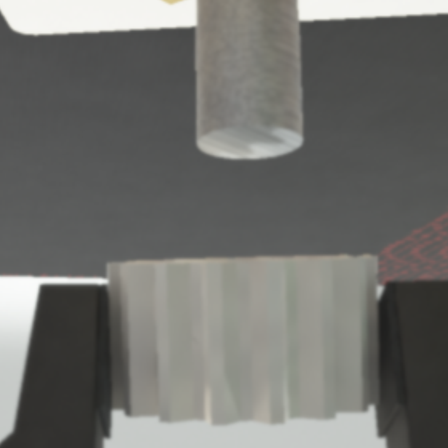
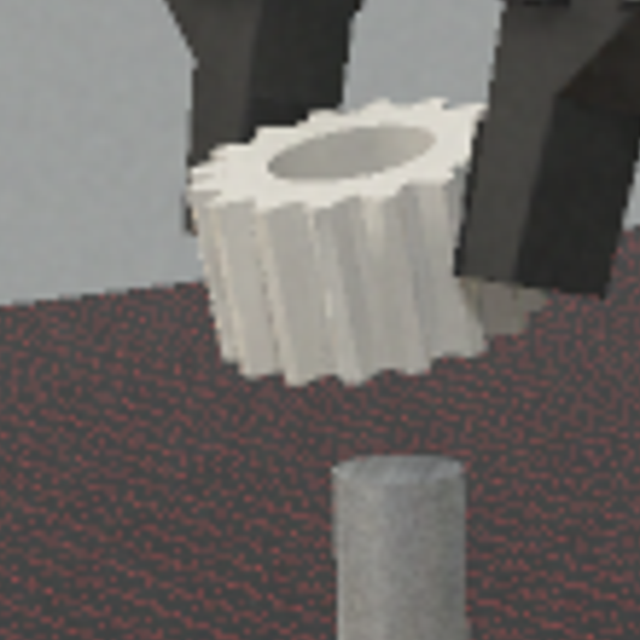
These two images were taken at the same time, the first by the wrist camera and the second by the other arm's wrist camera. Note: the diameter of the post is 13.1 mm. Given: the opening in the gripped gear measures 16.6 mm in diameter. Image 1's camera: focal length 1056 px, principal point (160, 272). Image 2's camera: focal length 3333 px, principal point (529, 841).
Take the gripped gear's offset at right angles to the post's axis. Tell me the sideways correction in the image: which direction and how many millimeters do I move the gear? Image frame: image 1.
Right, 1.4 mm
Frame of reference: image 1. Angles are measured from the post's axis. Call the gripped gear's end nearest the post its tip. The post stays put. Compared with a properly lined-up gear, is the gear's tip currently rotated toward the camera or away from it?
The tip is rotated 13° toward the camera.
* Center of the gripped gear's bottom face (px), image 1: (240, 259)
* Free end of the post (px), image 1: (249, 143)
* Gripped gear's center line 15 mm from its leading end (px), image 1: (243, 381)
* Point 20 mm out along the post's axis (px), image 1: (253, 301)
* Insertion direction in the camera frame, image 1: [0.00, -0.98, 0.19]
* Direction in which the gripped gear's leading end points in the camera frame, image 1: [-0.03, -1.00, -0.03]
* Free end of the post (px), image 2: (398, 468)
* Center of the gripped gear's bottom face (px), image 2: (383, 321)
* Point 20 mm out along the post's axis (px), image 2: (393, 271)
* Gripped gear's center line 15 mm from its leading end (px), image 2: (356, 177)
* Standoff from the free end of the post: 14.8 mm
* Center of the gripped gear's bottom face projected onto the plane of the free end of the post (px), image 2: (387, 466)
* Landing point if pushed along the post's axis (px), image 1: (238, 143)
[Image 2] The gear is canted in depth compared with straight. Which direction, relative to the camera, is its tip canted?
Away from the camera
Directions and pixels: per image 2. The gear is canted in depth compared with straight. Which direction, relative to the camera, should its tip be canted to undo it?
Toward the camera
